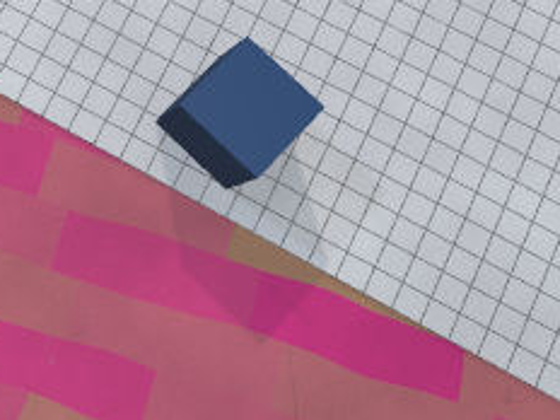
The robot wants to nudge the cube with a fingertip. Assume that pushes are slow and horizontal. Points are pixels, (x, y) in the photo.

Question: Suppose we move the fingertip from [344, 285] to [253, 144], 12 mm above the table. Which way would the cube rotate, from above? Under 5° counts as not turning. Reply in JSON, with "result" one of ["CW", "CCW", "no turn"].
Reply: {"result": "no turn"}
